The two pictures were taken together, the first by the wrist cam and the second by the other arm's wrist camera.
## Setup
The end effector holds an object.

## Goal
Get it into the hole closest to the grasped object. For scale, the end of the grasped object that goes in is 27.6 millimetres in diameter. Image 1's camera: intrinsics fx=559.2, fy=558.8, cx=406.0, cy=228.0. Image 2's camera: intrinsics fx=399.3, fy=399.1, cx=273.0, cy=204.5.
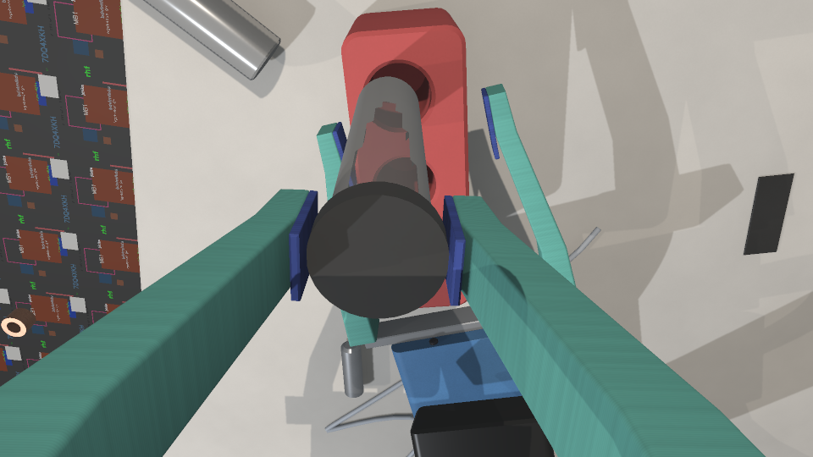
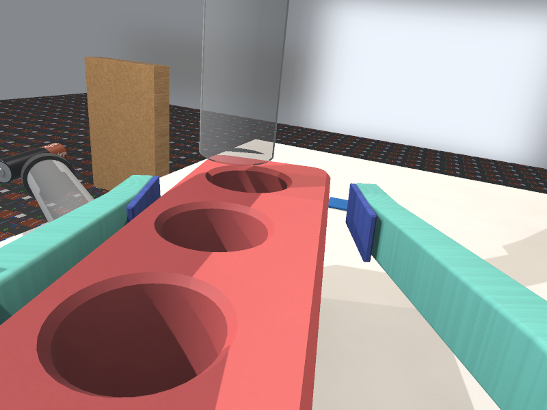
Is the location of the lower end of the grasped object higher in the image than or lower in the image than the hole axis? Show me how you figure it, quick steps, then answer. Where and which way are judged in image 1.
Tip at (388, 107), hole at (398, 97)
Gap along the axis ≈ 8.5 mm
Pushed straight in, it lands at (388, 102)
Its miss has a component of 5.4 px down in the image
Scale that way ≈ 2.18 px/mm
Offset = 5.4 / 2.18 = 2.5 mm
So: lower
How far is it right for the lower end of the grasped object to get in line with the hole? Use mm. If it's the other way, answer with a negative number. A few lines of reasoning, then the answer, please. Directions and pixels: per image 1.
Tip at (388, 107), hole at (398, 97)
Gap along the axis ≈ 8.5 mm
Pushed straight in, it lands at (388, 102)
Its miss has a component of 10.7 px left
Scale that way ≈ 2.19 px/mm
Offset = 10.7 / 2.19 = 4.9 mm
So: 4.9
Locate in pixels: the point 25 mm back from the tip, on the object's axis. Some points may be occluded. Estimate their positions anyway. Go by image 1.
(386, 124)
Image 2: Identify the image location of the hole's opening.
(249, 177)
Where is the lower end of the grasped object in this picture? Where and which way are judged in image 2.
(236, 156)
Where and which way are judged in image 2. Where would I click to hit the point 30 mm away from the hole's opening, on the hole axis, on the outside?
(255, 98)
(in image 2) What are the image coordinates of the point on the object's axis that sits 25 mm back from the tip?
(241, 86)
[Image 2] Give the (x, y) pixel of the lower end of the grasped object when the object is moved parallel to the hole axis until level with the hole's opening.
(235, 177)
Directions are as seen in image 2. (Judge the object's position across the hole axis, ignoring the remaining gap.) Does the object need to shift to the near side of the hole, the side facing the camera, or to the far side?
far
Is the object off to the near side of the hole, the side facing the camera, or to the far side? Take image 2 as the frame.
near
